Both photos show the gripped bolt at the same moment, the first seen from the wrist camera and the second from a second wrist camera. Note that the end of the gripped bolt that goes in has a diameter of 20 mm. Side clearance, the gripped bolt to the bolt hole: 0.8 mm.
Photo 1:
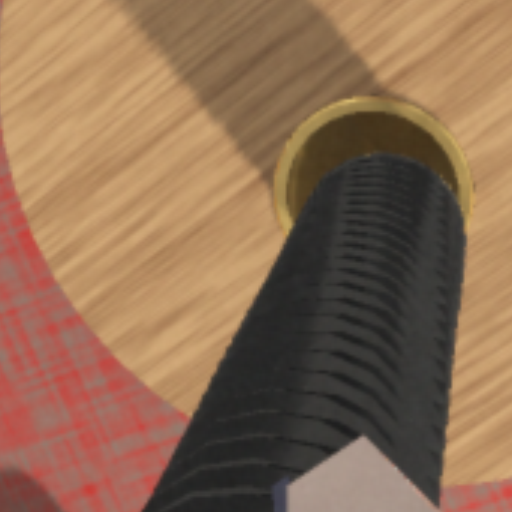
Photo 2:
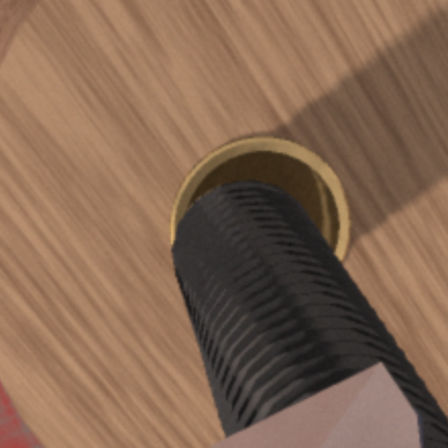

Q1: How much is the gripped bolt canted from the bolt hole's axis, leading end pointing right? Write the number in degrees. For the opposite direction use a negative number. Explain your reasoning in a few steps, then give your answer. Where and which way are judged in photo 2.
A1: Leading end at (244, 251)
50 mm back along its center line: (311, 388)
If it were straight, that would be at (330, 393)
The difference has a component of 19.2 px left
At about 9.54 px/mm, that's 19.2 / 9.54 = 2.0 mm
Its back end leans asin(2.0 / 50) = 2° that way, so its leading end points right
So: +2
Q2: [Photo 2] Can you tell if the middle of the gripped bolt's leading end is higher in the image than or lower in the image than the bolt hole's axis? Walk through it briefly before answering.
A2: Leading end at (244, 251), bolt hole at (262, 230)
Gap along the axis ≈ 3.6 mm
Pushed straight in, it lands at (239, 243)
Its miss has a component of 11.3 px down in the image
Scale that way ≈ 7.16 px/mm
Offset = 11.3 / 7.16 = 1.6 mm
So: lower
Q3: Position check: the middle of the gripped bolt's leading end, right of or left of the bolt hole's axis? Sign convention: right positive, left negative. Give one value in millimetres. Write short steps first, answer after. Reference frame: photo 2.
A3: Leading end at (244, 251), bolt hole at (262, 230)
Gap along the axis ≈ 3.6 mm
Pushed straight in, it lands at (239, 243)
Its miss has a component of 23.6 px left
Scale that way ≈ 7.28 px/mm
Offset = 23.6 / 7.28 = 3.2 mm
So: -3.2
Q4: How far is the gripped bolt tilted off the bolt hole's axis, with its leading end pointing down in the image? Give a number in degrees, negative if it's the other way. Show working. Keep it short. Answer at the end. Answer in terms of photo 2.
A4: Leading end at (244, 251)
50 mm back along its center line: (311, 388)
If it were straight, that would be at (330, 393)
The difference has a component of 6.8 px up in the image
At about 8.97 px/mm, that's 6.8 / 8.97 = 0.8 mm
Its back end leans asin(0.8 / 50) = 1° that way, so its leading end points down in the image
So: +1
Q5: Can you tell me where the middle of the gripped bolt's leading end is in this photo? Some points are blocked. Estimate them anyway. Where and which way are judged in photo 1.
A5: (385, 227)
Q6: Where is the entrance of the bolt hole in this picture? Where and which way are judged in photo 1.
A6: (371, 196)
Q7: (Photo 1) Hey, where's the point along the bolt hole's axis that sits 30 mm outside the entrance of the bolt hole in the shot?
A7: (345, 264)
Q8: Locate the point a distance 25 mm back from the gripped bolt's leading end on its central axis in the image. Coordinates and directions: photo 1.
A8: (363, 299)
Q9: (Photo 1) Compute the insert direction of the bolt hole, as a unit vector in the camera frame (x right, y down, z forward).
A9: [0.21, -0.15, 0.97]
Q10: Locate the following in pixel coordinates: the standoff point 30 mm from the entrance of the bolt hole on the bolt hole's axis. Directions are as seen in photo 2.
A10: (310, 301)
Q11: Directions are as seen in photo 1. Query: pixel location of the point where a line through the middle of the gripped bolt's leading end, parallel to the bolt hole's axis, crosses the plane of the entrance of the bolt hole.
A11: (387, 220)
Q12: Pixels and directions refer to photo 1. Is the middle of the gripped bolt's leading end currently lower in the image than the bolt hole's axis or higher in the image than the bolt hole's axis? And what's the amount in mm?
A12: 3.0 mm lower
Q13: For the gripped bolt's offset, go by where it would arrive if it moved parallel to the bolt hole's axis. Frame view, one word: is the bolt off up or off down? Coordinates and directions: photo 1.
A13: down
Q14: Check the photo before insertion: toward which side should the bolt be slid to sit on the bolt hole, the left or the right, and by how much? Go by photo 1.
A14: The left, 2.0 mm
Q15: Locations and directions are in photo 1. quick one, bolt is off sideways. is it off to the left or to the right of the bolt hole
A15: to the right
